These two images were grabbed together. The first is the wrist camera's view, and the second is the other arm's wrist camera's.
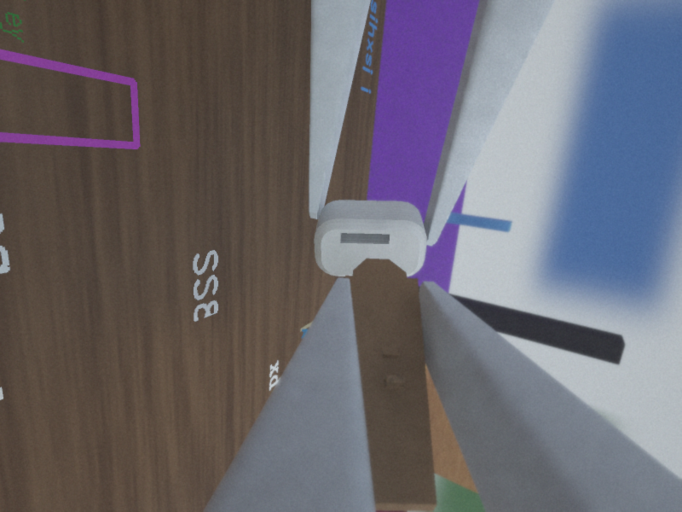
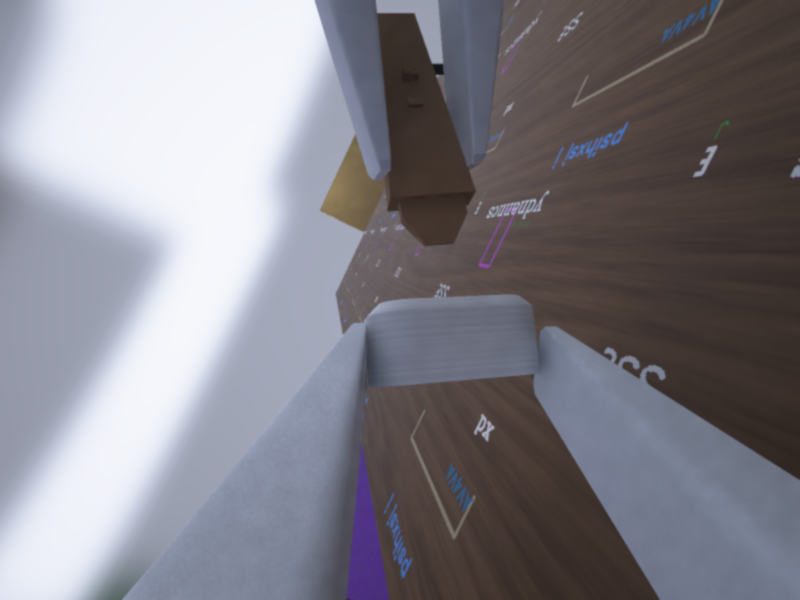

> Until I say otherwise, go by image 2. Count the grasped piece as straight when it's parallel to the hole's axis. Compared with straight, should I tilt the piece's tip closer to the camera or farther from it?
Farther from the camera.

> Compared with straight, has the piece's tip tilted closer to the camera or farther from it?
Closer to the camera.

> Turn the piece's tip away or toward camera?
away

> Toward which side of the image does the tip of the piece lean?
Right

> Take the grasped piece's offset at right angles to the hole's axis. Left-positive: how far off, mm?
3.6 mm

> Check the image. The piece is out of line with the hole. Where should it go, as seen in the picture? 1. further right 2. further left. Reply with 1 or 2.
1

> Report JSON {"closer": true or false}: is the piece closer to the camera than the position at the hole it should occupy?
{"closer": true}

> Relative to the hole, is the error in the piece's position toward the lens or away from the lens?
Toward the lens
